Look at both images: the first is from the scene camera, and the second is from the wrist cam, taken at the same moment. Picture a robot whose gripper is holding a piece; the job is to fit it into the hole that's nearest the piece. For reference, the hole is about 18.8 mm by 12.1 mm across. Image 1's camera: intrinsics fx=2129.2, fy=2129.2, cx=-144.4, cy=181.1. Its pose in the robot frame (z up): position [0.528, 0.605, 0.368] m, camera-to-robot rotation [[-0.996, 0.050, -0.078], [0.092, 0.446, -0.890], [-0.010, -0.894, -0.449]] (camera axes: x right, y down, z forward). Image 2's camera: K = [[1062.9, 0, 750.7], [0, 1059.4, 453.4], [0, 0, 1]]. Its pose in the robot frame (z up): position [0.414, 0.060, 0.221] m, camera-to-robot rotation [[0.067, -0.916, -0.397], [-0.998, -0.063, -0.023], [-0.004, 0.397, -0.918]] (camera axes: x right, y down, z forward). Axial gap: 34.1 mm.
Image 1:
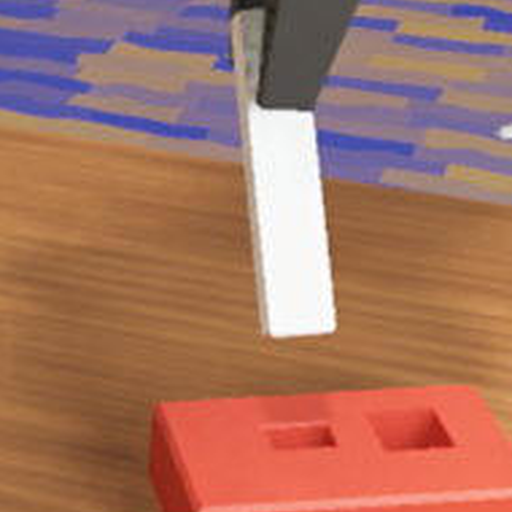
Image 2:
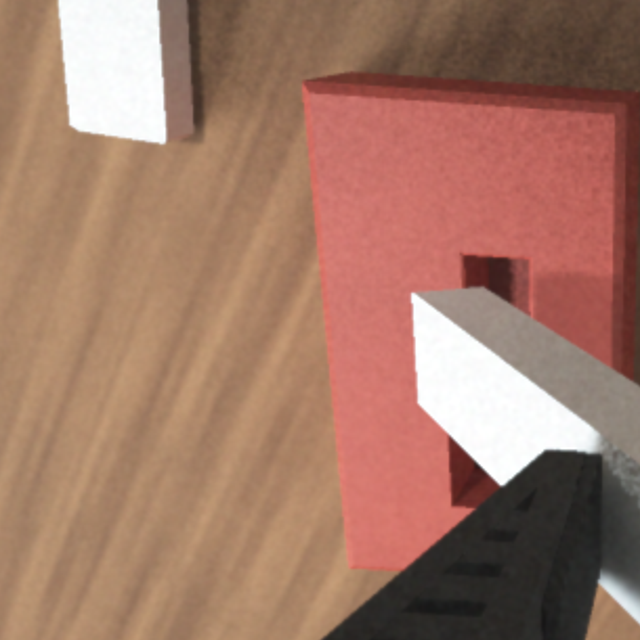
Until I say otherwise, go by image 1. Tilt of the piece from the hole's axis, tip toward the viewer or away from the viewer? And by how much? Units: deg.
Toward, 32°

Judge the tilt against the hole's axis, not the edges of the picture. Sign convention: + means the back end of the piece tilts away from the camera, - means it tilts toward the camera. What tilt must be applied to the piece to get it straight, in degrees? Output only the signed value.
-32

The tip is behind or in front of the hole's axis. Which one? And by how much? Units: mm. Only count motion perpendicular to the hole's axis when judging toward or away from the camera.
In front, 1.0 mm

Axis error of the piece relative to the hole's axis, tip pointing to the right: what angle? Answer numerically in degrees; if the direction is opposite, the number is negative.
11
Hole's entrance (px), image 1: [300, 436]
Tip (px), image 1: [298, 334]
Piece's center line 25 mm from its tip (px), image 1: [288, 245]
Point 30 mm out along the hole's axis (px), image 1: [309, 346]
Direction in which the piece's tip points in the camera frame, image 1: [0.08, 0.99, -0.12]
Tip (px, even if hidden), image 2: [448, 343]
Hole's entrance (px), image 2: [497, 307]
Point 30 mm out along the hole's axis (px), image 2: [455, 357]
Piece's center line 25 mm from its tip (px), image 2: [508, 391]
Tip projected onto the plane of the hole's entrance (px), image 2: [497, 288]
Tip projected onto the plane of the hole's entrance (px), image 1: [288, 436]

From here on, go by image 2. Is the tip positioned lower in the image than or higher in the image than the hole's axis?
Higher

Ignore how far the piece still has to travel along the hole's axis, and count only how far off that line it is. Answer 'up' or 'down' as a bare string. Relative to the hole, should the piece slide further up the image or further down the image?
down
